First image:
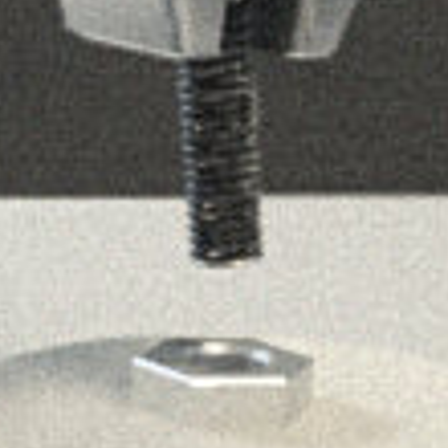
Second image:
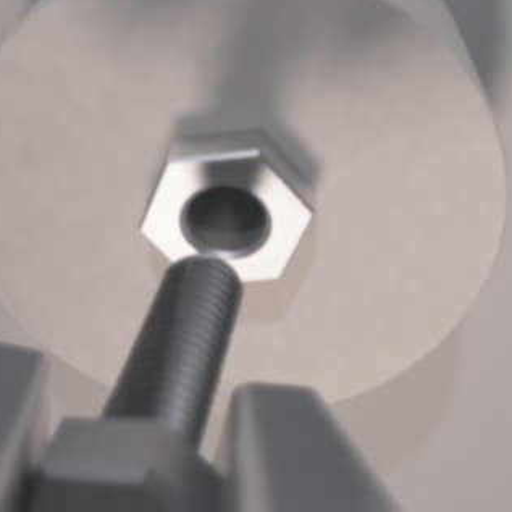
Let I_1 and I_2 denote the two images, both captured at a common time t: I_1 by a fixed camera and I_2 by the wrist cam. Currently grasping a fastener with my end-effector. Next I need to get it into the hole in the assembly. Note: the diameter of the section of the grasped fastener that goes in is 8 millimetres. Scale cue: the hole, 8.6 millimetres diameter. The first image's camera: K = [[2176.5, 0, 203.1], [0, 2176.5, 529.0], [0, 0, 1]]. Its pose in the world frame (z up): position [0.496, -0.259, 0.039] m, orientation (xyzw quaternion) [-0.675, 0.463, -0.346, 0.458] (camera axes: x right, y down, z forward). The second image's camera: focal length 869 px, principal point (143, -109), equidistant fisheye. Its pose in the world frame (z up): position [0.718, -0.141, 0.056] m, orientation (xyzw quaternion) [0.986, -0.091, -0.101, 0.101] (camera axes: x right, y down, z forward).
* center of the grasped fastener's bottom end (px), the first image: (226, 259)
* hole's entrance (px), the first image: (224, 357)
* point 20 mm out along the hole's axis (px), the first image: (233, 163)
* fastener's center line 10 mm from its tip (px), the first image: (221, 161)
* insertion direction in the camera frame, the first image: [-0.04, 0.94, 0.34]
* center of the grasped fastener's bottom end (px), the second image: (203, 285)
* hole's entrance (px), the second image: (225, 223)
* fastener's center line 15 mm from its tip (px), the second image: (168, 383)
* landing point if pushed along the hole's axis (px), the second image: (215, 225)
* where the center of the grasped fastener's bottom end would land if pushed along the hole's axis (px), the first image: (222, 359)
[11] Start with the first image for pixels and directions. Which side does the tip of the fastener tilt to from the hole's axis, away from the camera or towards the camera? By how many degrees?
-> 1° away
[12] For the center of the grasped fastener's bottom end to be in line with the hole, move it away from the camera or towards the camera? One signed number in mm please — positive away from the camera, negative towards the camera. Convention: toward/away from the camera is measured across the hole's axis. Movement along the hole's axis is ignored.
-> 1.0
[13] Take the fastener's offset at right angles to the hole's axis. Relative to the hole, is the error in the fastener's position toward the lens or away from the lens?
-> Toward the lens
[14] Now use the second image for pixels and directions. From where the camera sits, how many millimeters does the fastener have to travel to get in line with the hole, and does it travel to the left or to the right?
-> 0.9 mm, to the right
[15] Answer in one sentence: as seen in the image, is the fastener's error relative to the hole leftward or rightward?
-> Its error is leftward.
